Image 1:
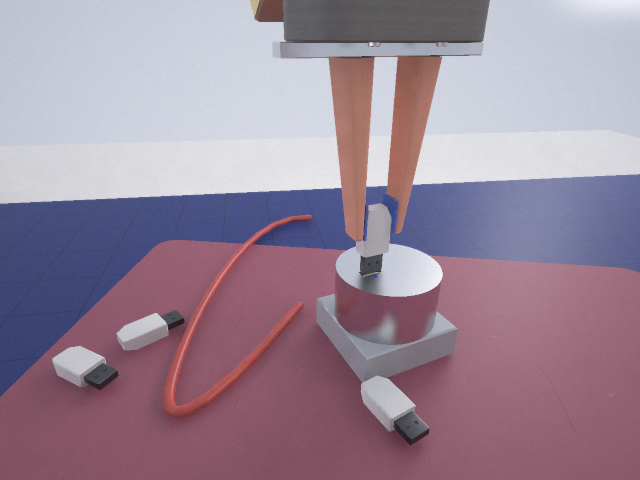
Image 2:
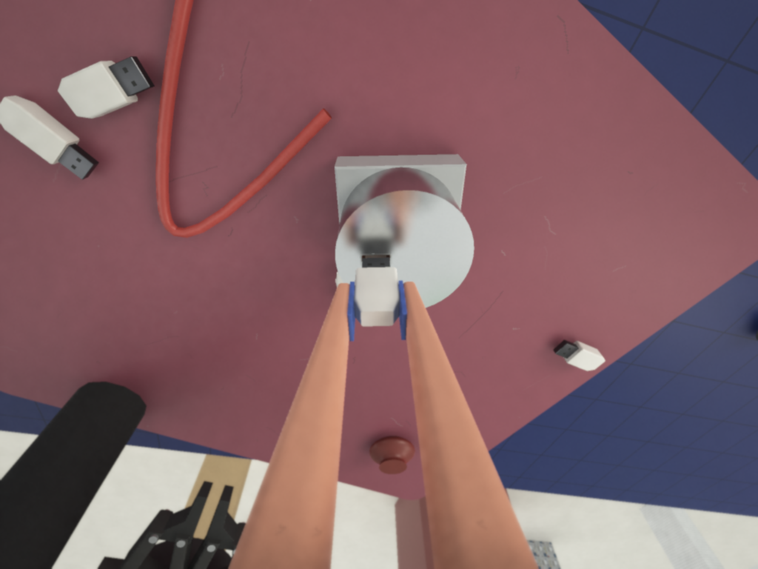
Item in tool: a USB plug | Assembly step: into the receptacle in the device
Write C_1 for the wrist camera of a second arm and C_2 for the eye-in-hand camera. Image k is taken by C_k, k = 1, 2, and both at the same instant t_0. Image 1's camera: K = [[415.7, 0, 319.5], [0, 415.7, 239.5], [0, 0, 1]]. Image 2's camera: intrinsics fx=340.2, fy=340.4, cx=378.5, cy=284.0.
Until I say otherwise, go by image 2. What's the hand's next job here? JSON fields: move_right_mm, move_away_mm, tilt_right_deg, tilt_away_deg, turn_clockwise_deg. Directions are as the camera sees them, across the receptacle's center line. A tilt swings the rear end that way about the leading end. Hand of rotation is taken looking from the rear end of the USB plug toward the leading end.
{"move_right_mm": 0.0, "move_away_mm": -0.2, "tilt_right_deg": 0, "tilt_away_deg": 0, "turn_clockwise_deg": 0}
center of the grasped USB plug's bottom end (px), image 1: (370, 270)
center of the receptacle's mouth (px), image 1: (370, 272)
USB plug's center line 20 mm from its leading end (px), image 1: (372, 238)
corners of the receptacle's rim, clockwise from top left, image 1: (358, 272), (377, 267), (382, 271), (363, 276)
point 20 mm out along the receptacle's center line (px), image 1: (372, 240)
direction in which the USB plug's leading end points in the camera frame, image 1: [-0.01, 0.90, 0.44]
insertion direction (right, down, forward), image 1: [-0.01, 0.90, 0.44]
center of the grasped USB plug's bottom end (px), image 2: (376, 261)
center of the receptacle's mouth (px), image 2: (375, 260)
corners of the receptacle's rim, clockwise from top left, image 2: (361, 255), (390, 254), (390, 264), (361, 265)
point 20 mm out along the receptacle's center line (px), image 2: (376, 285)
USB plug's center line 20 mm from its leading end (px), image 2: (376, 288)
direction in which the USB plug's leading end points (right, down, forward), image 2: [-0.02, -0.57, 0.82]
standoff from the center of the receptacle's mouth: 1 mm
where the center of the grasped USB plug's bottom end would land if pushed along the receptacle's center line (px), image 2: (376, 260)
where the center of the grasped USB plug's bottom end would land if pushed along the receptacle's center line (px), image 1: (370, 272)
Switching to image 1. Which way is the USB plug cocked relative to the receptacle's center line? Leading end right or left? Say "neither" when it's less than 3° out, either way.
neither
